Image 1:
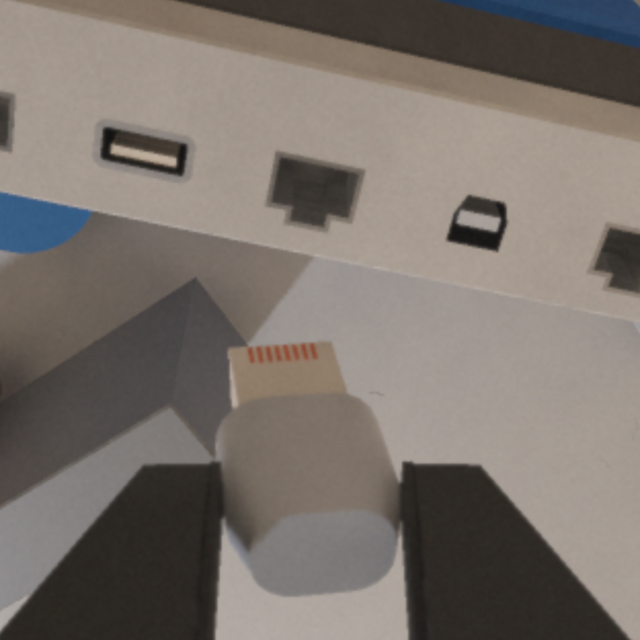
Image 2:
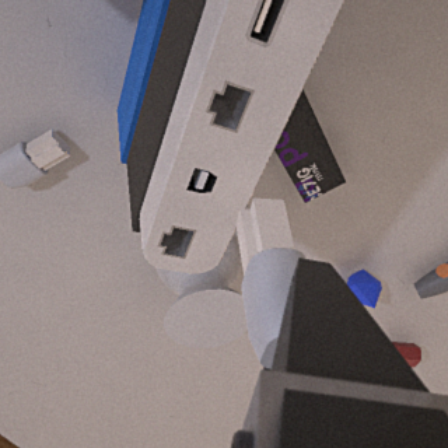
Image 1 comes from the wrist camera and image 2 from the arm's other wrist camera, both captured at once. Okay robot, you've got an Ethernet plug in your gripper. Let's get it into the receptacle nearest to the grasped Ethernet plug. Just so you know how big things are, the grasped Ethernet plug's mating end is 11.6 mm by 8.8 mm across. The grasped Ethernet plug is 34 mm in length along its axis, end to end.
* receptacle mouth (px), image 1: (314, 188)
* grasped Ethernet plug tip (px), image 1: (280, 369)
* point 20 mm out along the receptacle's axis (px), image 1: (315, 240)
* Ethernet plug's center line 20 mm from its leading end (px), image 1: (303, 469)
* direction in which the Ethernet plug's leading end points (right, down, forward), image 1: [-0.14, -0.61, 0.78]
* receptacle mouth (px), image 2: (231, 107)
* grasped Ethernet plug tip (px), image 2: (262, 217)
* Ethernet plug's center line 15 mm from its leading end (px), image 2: (273, 272)
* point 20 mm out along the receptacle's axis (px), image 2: (244, 149)
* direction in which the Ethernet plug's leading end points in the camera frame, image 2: [-0.17, -0.86, 0.48]
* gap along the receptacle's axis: 51.8 mm
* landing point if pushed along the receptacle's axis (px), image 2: (225, 93)
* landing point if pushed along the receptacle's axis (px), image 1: (287, 202)
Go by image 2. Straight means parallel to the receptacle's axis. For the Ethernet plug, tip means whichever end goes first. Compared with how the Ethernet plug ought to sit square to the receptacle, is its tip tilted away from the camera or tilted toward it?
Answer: Toward it
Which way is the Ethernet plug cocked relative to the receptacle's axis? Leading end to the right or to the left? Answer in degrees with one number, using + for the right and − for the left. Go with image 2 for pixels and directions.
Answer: 4
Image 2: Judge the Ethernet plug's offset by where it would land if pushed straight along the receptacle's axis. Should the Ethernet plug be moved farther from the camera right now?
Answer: Yes
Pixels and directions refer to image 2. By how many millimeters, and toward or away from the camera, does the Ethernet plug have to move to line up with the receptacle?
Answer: 4.6 mm away from the camera.
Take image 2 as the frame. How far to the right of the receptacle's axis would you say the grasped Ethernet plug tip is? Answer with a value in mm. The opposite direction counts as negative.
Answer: -0.4
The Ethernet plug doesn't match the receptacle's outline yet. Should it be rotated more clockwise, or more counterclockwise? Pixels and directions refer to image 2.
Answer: It should be rotated more clockwise.
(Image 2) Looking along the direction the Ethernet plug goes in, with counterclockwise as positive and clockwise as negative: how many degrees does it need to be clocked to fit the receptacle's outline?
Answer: -12°
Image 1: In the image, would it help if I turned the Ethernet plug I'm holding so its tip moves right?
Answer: Yes
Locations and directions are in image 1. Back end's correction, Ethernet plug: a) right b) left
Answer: b
